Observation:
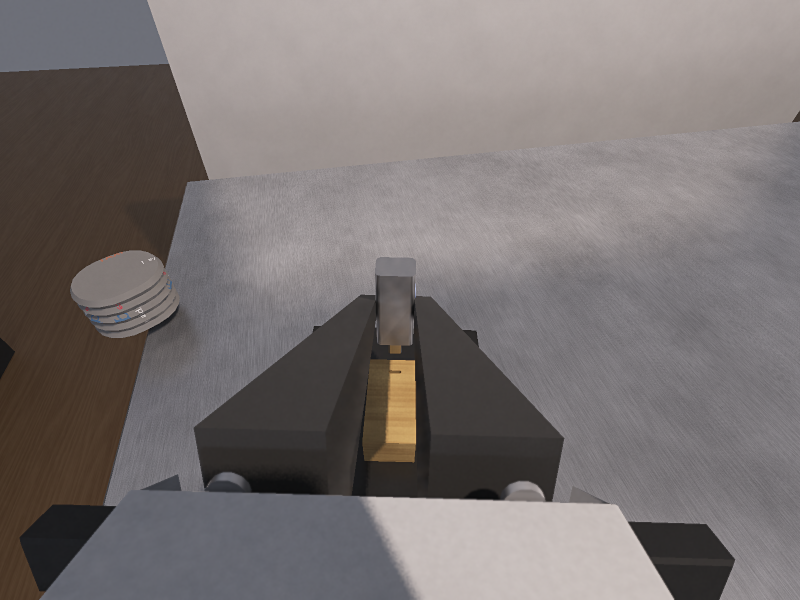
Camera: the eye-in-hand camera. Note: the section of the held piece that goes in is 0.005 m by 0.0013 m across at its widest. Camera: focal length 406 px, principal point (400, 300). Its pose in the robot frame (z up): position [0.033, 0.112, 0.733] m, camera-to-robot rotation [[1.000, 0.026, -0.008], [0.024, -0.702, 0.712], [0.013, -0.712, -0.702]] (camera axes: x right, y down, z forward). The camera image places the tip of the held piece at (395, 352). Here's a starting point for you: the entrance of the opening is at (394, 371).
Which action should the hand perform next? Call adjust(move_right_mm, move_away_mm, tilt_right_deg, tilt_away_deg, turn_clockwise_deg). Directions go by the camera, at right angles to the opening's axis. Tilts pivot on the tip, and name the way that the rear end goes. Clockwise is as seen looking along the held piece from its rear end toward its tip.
adjust(0.0, 0.0, 0, 0, 0)

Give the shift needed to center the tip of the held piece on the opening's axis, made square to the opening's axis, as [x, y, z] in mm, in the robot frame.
[0.0, 0.0, 0.0]

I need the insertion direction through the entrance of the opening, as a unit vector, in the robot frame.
[0.00, 0.00, -1.00]

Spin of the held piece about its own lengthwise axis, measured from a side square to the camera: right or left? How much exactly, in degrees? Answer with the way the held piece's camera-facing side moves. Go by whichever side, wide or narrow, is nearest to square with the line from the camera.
left, 2 degrees

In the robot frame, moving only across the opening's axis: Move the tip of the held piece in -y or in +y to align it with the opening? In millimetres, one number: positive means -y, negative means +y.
0.0
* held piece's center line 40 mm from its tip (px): (395, 275)
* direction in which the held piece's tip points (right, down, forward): [-0.01, 0.71, 0.70]

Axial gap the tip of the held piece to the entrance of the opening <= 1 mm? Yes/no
no
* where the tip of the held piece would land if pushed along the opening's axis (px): (394, 371)
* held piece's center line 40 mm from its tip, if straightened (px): (395, 275)
